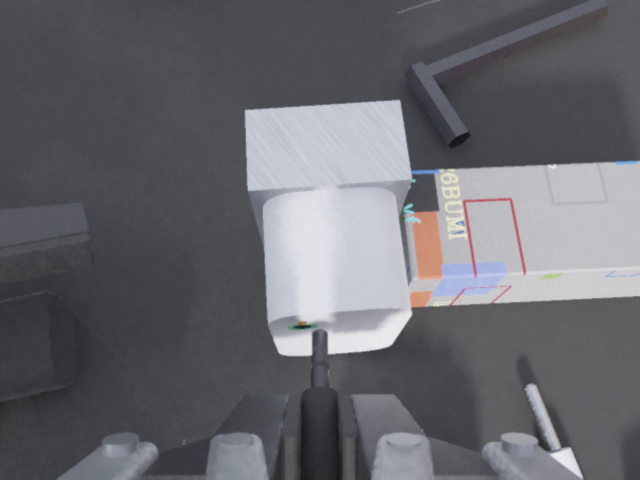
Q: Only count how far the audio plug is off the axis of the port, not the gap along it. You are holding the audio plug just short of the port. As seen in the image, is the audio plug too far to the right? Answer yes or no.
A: Yes
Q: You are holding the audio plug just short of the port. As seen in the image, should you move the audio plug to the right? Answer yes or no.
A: No
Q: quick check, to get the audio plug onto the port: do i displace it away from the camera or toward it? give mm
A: away from the camera, 5.0 mm
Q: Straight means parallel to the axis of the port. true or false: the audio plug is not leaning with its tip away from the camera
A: false
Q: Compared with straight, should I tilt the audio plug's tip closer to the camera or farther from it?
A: Closer to the camera.
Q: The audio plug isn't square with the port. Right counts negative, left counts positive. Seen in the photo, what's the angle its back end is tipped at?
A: 4°
